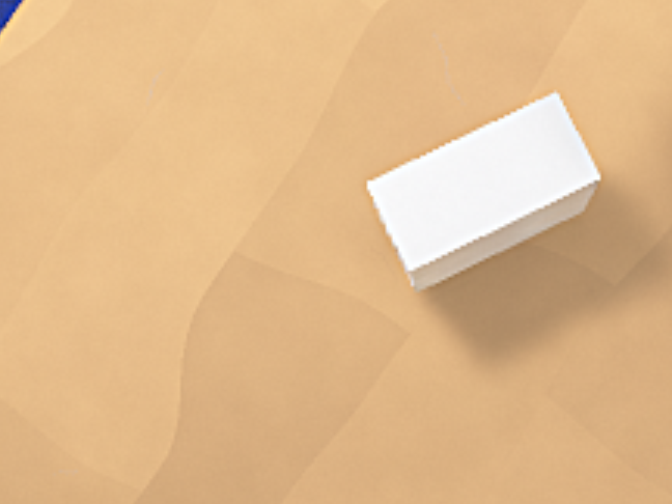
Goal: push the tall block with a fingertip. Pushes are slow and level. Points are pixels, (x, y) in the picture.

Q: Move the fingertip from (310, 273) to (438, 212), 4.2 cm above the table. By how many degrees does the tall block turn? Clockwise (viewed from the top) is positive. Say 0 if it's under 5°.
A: 0

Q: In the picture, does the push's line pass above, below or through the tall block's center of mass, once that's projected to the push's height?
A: Through it

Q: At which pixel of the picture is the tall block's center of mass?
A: (482, 198)

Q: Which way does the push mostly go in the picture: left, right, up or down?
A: right
